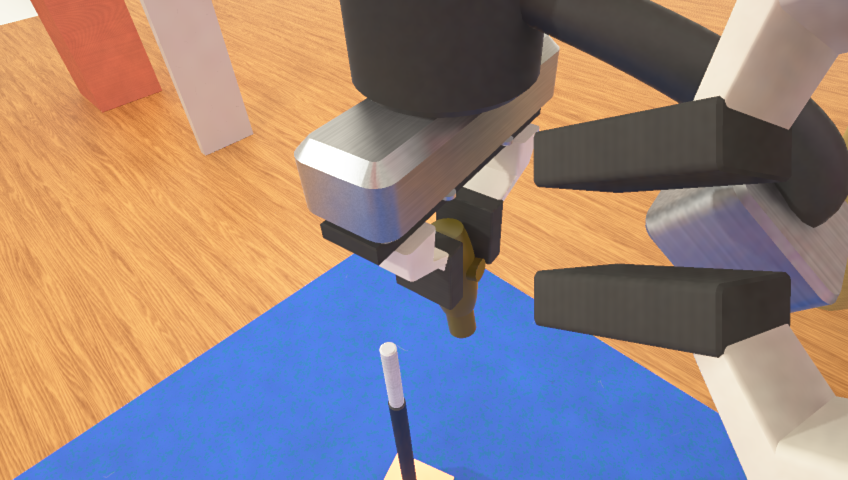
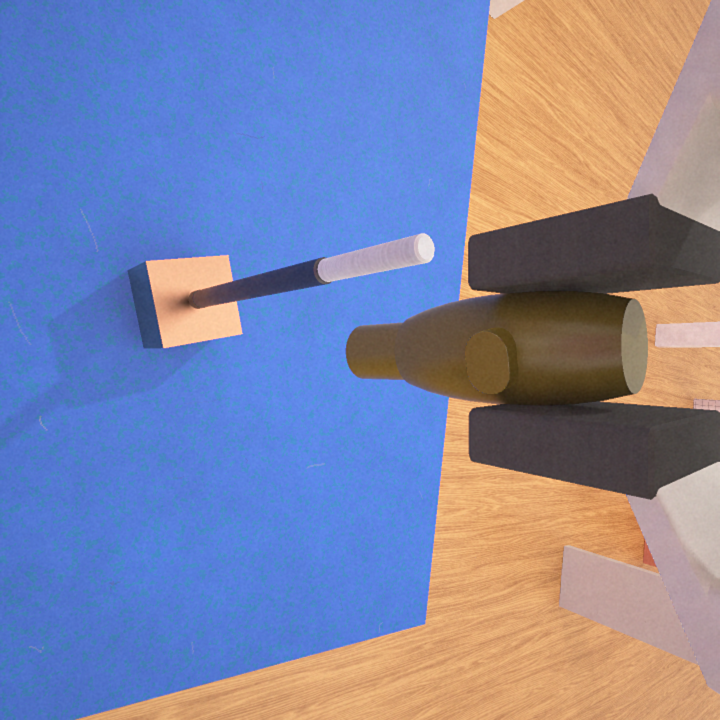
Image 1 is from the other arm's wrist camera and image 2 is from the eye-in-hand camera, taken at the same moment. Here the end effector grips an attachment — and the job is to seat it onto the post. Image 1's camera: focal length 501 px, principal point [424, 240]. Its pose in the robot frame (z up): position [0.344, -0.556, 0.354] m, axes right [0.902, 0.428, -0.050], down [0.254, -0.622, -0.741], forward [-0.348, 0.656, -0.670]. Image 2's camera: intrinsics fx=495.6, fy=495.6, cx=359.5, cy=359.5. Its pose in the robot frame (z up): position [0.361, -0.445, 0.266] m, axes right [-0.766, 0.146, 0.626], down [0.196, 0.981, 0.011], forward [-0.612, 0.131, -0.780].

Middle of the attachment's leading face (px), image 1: [462, 328]
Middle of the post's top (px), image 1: [387, 348]
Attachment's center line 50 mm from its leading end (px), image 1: [445, 236]
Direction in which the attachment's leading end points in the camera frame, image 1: [0.17, 0.78, 0.61]
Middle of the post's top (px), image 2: [426, 247]
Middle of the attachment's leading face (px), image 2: [363, 352]
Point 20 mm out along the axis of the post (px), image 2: [495, 232]
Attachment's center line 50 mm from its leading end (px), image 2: [612, 346]
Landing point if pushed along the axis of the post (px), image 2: [360, 352]
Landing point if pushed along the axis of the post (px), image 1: [462, 329]
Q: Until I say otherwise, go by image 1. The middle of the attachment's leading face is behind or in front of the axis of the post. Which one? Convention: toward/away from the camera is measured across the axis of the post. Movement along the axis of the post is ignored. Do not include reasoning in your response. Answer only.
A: Behind
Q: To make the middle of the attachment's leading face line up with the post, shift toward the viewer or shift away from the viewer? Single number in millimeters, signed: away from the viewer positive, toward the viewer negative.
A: -6
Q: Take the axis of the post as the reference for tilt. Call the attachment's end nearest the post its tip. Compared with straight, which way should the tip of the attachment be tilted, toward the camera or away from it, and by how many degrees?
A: Away from the camera, 5°
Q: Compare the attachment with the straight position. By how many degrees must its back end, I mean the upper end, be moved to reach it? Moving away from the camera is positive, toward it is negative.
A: -5°
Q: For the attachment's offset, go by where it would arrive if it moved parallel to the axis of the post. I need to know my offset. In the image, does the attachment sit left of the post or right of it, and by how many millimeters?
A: Right of it, 32 mm
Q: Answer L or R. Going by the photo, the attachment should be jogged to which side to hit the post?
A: L
